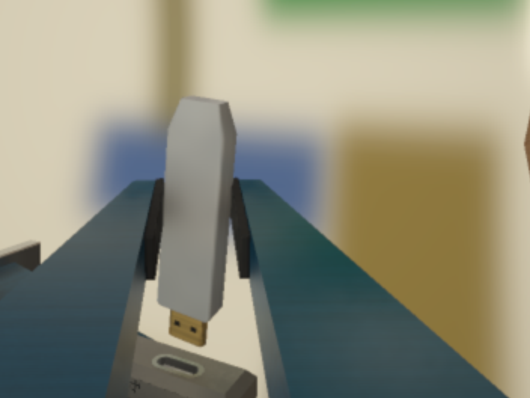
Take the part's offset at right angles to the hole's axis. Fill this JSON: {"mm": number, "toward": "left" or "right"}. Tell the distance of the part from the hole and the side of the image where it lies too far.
{"mm": 2, "toward": "right"}

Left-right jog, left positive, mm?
2 mm

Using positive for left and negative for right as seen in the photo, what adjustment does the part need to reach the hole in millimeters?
+2 mm

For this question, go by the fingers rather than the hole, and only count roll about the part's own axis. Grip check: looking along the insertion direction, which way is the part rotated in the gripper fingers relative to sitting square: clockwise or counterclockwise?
Clockwise

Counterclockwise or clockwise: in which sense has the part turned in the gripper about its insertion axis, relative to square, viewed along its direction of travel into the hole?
Clockwise

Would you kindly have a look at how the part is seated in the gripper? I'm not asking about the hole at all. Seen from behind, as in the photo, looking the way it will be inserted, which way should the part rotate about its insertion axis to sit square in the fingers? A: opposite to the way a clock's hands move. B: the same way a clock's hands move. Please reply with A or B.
A

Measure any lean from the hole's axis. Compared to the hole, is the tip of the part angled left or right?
Left.

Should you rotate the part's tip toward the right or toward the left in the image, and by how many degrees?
Toward the right, 2°

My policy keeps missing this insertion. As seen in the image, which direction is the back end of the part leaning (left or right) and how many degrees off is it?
Right, 2 degrees

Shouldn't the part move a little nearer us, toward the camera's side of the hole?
Yes

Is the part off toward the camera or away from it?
away

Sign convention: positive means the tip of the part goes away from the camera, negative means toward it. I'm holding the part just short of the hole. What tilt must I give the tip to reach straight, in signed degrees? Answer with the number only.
-8

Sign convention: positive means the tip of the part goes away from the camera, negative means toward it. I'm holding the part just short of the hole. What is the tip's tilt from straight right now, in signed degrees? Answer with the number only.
8

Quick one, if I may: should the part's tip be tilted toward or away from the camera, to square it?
Toward
